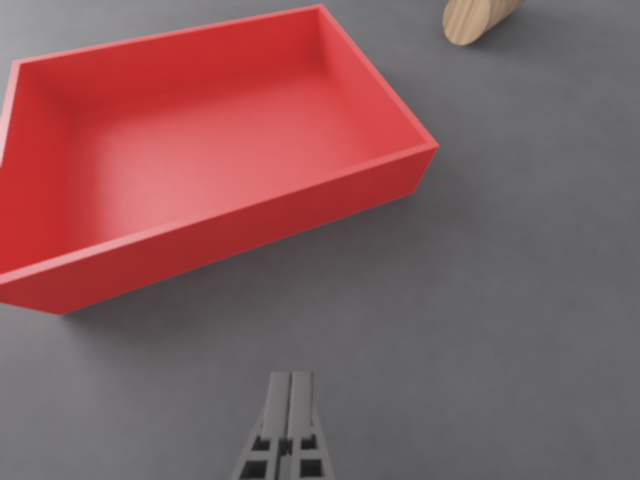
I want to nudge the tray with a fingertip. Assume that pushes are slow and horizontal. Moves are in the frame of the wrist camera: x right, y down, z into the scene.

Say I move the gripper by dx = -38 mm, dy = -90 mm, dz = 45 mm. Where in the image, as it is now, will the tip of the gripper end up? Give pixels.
(229, 166)

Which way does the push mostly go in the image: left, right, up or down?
up

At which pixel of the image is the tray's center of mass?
(221, 138)

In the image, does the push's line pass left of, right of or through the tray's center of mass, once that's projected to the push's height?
Through it

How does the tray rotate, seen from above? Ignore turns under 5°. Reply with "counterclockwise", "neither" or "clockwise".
neither
